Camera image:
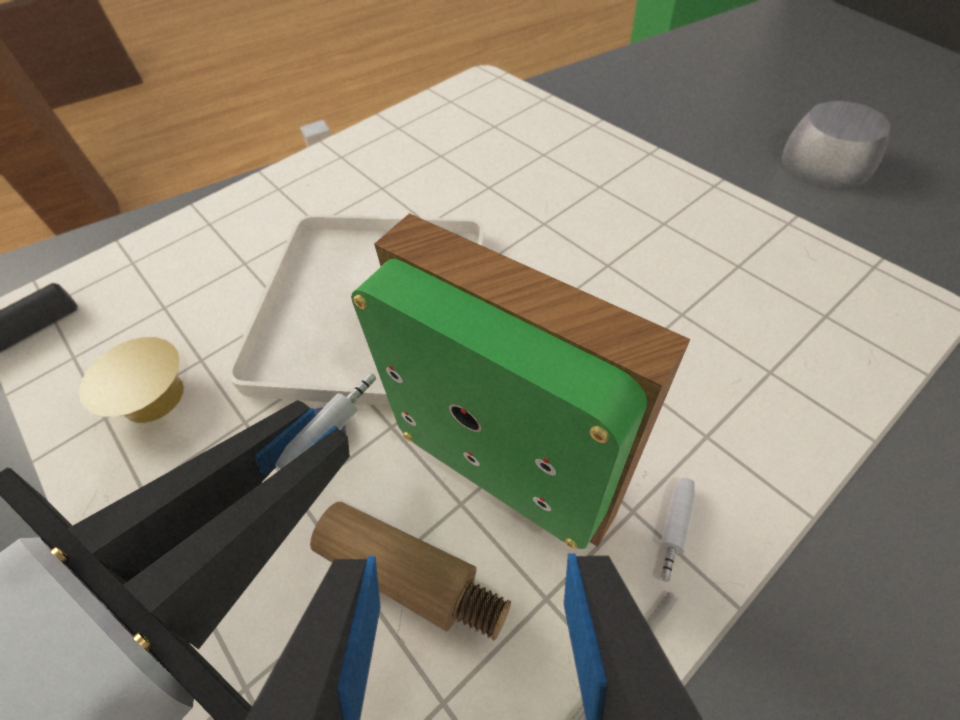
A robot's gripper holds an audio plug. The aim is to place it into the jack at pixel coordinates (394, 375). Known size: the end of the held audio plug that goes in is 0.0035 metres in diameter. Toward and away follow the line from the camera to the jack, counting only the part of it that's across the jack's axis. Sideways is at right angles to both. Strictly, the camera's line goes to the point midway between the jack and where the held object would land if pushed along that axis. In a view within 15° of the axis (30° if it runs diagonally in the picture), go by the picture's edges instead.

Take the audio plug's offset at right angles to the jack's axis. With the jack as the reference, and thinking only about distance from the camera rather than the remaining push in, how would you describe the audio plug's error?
Further from the camera than the target

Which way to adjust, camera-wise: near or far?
Near.

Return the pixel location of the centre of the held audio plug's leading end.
[373, 375]

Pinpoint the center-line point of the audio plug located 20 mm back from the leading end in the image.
[335, 414]

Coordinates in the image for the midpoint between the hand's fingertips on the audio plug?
[326, 426]

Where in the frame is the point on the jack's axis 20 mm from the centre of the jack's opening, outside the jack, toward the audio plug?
[355, 417]

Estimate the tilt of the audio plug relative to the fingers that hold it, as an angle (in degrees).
10 degrees

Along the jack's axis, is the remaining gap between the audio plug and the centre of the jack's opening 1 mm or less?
yes

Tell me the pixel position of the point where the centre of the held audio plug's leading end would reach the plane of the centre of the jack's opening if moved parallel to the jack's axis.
[373, 375]

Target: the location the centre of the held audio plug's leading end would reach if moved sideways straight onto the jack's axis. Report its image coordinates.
[394, 375]
